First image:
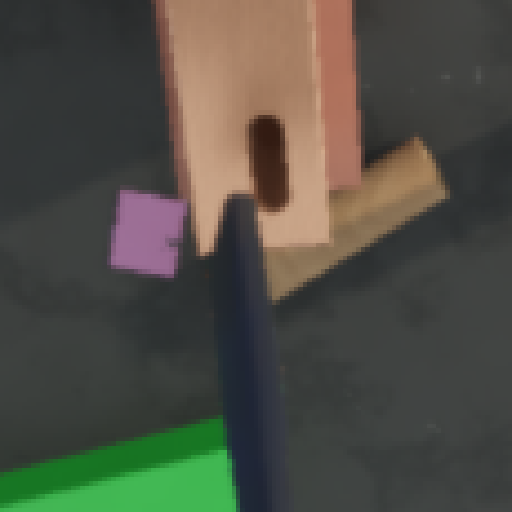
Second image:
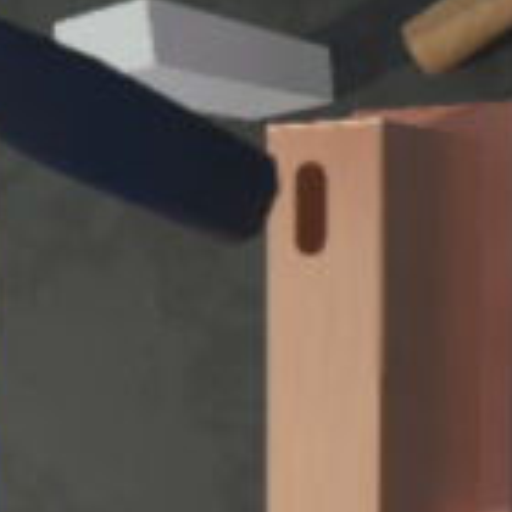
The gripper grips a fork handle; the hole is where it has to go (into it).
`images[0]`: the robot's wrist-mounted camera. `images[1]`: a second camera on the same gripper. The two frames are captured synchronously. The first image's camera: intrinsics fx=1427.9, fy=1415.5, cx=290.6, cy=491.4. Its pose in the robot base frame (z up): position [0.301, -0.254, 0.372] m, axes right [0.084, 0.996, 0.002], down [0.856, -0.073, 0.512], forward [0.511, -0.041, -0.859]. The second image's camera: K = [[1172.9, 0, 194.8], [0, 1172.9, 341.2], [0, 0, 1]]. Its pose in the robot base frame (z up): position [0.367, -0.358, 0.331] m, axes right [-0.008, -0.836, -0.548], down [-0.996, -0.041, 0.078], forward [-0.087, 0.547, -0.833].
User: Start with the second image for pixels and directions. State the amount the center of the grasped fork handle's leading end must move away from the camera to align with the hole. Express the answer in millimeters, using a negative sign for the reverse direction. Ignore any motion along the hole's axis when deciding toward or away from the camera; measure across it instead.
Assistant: 5.3
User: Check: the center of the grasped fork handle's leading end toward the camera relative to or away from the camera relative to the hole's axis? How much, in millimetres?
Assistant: 5.3 mm toward
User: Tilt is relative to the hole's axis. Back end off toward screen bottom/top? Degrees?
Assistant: Toward screen top, 14°
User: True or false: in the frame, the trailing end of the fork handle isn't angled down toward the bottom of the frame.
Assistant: True
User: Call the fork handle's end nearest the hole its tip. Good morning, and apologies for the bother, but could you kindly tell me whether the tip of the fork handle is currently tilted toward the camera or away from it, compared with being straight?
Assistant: Toward
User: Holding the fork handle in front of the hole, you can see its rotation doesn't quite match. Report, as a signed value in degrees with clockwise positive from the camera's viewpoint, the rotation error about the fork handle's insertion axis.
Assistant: +18 degrees
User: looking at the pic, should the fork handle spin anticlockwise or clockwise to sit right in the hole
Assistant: anticlockwise
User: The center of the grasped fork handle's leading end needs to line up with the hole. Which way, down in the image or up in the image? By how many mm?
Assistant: 0.0 mm
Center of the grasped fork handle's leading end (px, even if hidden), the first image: [229, 219]
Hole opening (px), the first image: [268, 165]
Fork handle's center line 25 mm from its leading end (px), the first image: [243, 326]
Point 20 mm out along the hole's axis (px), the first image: [267, 207]
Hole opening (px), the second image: [310, 208]
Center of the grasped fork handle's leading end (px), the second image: [265, 207]
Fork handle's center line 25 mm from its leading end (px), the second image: [163, 157]
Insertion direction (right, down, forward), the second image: [0.55, -0.08, 0.83]
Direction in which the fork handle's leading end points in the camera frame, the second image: [0.60, 0.18, 0.78]
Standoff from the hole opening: 24.8 mm
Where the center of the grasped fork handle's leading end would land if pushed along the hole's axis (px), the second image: [338, 210]
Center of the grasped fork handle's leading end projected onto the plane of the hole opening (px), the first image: [235, 165]
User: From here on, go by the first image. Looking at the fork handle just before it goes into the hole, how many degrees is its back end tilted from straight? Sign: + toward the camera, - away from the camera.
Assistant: -14°
